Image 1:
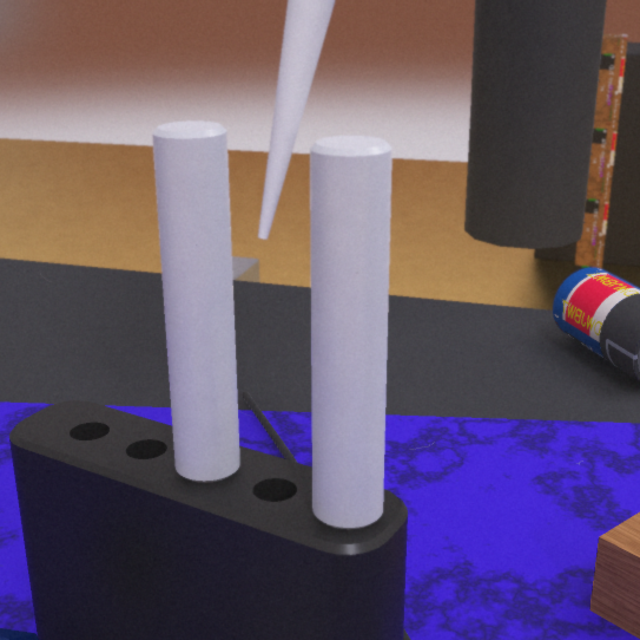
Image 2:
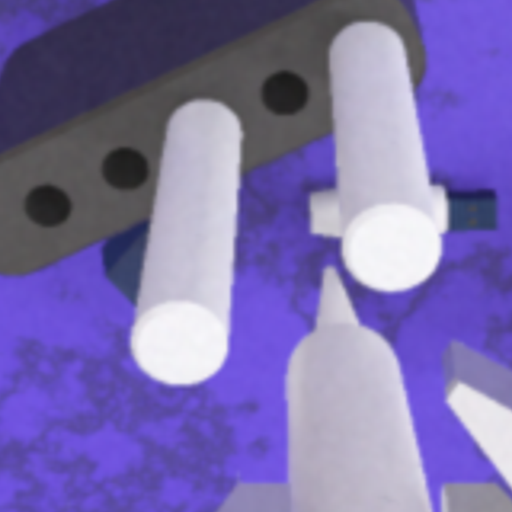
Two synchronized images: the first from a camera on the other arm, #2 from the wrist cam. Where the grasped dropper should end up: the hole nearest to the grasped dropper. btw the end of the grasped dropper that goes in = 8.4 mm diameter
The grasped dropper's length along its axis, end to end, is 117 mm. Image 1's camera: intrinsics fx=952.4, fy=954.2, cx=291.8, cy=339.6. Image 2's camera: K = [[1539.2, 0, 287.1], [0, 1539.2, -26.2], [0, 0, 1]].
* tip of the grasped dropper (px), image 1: [262, 238]
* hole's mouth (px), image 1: [274, 489]
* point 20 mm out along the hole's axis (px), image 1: [272, 400]
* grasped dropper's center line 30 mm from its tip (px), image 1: [299, 59]
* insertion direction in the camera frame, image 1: [0.01, 0.93, 0.38]
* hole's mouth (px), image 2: [284, 93]
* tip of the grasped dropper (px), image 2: [330, 271]
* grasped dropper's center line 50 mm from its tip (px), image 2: [344, 387]
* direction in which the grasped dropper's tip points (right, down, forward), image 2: [-0.01, -0.08, 1.00]
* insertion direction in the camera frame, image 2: [0.00, -0.33, 0.94]
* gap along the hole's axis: 55.0 mm
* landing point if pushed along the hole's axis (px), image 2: [322, 118]
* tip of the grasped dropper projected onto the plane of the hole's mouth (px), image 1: [270, 512]

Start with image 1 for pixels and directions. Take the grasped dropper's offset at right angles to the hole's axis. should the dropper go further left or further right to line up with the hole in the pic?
further right

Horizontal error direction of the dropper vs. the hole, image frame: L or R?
L

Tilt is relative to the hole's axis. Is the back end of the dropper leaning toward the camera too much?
No

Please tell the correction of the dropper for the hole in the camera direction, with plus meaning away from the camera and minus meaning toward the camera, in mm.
+8.5 mm

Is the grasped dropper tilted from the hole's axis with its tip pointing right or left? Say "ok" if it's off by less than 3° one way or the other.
left

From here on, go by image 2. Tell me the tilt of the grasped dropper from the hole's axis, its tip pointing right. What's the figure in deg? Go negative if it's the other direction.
-1
